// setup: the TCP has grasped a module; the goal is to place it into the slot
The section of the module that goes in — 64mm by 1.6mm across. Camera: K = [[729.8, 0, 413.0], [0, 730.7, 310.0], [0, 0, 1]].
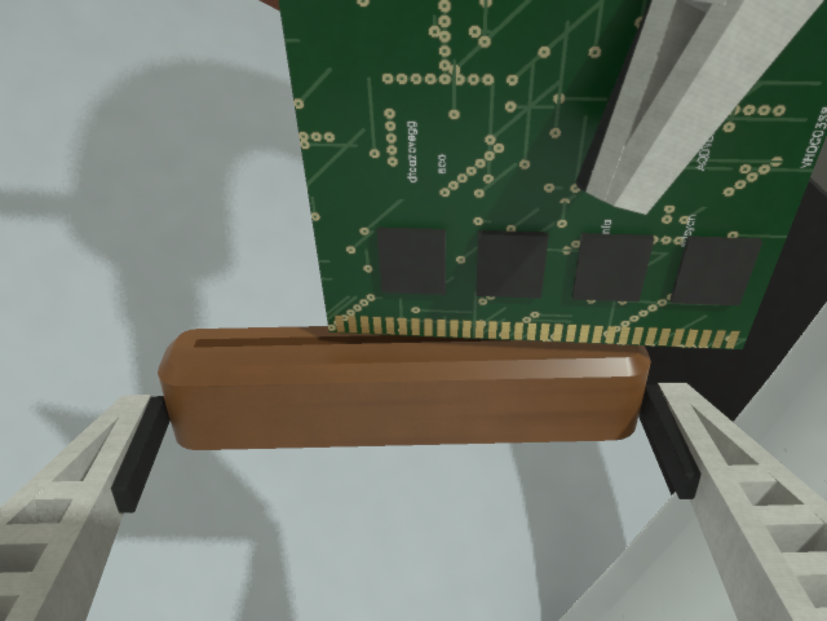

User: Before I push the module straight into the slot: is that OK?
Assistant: No. Tilt the module's back end 8° away from the camera, pivoting on its leading end. Twist it 7° counterclockwise, as seen from its back end. Move the module 22.0 mm left and 2.1 mm away from the camera. Then push it straight in.
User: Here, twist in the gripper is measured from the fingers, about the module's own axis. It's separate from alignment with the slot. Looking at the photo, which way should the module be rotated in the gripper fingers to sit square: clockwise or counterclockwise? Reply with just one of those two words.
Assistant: counterclockwise
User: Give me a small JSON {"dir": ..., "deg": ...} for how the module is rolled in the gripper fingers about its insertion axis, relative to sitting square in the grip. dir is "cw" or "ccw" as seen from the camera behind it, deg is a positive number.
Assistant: {"dir": "cw", "deg": 32}
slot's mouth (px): [392, 339]
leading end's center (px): [530, 338]
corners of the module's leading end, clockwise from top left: [337, 326], [732, 342], [734, 350], [336, 333]
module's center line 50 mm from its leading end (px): [565, 17]
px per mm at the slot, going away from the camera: 3.7
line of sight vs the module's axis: 45°
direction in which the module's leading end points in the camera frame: [0.03, 0.73, 0.68]
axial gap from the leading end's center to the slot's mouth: 2.7 mm
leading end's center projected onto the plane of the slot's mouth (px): [529, 351]
